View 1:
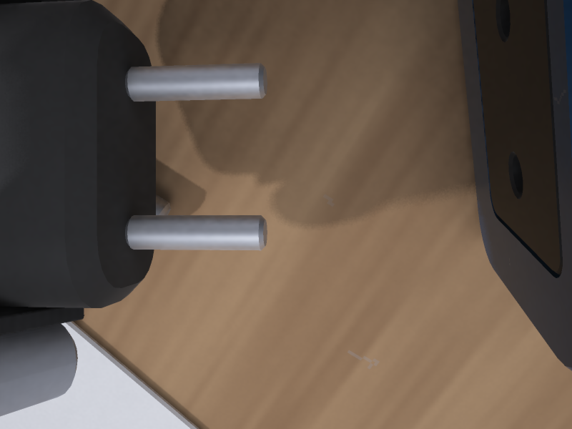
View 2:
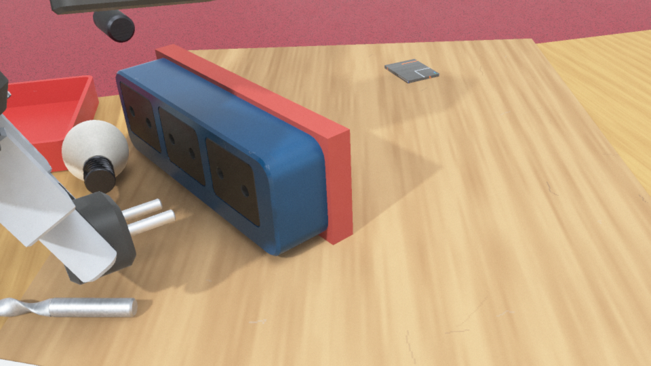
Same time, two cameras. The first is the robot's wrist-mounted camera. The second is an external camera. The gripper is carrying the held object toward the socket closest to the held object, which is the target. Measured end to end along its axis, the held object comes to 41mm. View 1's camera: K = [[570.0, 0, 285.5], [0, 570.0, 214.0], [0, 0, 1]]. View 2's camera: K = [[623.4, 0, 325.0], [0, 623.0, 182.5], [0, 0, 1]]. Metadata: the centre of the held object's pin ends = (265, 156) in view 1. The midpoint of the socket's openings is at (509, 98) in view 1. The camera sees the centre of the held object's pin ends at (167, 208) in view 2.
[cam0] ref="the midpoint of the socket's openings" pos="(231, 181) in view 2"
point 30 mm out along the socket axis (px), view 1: (264, 139)
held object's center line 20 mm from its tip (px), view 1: (111, 158)
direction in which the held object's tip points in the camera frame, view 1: [0.99, 0.00, -0.11]
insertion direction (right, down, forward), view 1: [0.98, -0.15, -0.14]
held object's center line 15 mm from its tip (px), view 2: (128, 222)
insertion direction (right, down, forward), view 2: [0.77, -0.37, 0.52]
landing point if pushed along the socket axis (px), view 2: (233, 180)
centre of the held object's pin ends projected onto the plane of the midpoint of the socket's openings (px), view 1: (514, 116)
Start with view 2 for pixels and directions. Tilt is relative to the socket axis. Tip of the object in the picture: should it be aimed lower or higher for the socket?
higher
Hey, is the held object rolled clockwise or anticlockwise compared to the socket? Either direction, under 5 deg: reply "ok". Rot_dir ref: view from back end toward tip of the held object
anticlockwise
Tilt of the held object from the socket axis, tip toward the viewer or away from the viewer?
toward
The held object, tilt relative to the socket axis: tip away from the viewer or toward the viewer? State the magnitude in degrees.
toward, 8 deg
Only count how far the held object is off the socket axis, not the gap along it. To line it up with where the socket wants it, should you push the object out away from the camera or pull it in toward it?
Push out
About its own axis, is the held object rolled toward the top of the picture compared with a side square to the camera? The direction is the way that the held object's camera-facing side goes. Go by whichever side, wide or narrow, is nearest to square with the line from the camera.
no
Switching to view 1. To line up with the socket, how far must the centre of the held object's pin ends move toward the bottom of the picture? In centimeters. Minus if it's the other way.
-0.2
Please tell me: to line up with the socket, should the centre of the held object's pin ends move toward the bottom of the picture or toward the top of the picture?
up
